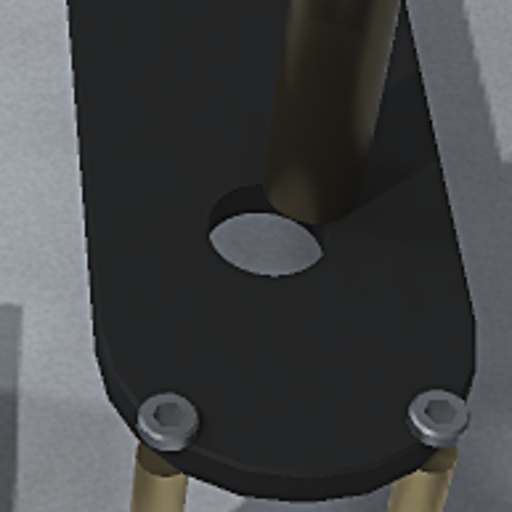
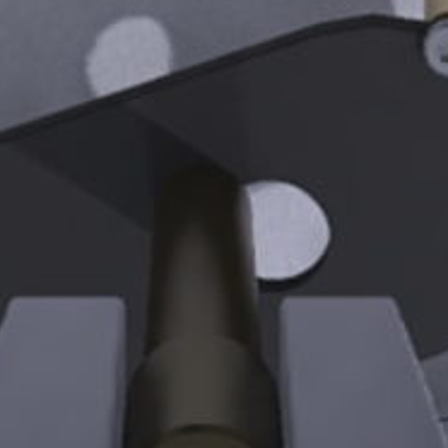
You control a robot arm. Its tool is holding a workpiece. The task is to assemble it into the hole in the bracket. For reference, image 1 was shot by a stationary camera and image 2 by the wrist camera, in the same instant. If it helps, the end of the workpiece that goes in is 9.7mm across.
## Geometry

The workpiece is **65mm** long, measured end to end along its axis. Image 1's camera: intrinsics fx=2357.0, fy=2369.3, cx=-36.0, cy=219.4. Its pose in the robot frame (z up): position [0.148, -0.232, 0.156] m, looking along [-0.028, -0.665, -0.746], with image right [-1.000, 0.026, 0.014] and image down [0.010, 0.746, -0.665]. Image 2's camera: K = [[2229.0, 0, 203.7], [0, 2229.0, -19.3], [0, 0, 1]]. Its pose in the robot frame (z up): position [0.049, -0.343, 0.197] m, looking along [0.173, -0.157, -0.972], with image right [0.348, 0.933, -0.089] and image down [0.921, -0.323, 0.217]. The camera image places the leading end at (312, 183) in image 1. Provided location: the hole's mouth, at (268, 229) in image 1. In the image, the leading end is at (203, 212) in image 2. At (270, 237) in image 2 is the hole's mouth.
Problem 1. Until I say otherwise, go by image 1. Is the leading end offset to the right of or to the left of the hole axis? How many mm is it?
3.4 mm right
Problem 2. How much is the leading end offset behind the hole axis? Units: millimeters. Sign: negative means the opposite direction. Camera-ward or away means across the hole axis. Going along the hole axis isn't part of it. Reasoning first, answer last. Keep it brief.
Image 1: leading end at (312, 183), hole at (268, 229)
Image 2: leading end at (203, 212), hole at (270, 237)
Let g be the gap along the axis, d the offset away from image 1's camera, and s the offset to the right in image 1
s ≈ 3.4 mm
In image 1 it looks 5.0 mm out along the axis: 0.67 g + 0.74 d - 0.01 s = 5.0
In image 2 it looks -7.0 mm across the axis (right is positive): -0.96 d - 0.27 s = -7.0
Solving: g = 0.5 mm, d = 6.3 mm
=> 6.3
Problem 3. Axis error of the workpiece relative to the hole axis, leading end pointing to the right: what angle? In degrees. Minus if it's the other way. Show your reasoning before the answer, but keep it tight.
Leading end at (312, 183)
20 mm back along its center line: (336, 46)
If it were straight, that would be at (339, 32)
The difference has a component of 1.3 px to the left
At about 11.22 px/mm, that's 1.3 / 11.22 = 0.1 mm
Its rear end leans asin(0.1 / 20) = 0° that way
=> 0
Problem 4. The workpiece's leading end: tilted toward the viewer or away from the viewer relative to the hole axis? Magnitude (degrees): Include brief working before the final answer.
Leading end at (312, 183)
20 mm back along its center line: (336, 46)
If it were straight, that would be at (339, 32)
The difference has a component of 13.6 px toward the viewer
At about 7.66 px/mm, that's 13.6 / 7.66 = 1.8 mm
Its rear end leans asin(1.8 / 20) = 5° that way, so its leading end points away from the viewer
=> 5° away
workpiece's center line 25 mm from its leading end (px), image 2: (202, 302)
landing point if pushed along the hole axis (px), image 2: (203, 210)
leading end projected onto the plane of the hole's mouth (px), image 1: (311, 187)
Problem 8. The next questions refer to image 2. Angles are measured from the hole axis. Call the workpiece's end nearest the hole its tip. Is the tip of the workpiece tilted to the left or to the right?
The tip is tilted to the left.
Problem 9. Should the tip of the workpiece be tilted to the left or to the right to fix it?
The tip should be tilted to the right.
